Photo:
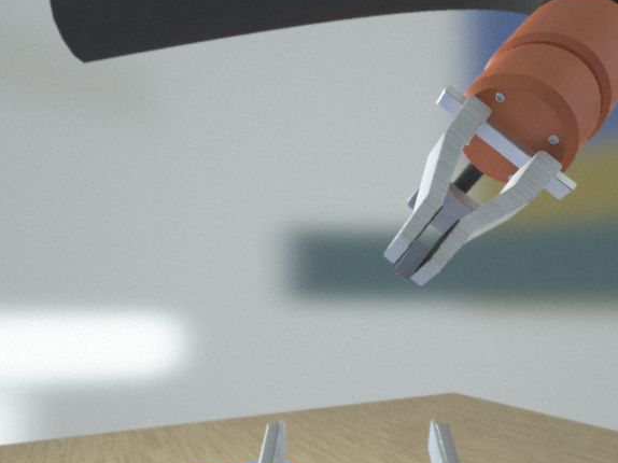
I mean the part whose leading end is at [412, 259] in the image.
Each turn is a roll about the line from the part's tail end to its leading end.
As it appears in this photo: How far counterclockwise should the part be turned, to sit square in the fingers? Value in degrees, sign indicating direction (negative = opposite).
-5

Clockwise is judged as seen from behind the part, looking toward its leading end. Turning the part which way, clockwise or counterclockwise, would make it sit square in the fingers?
Counterclockwise
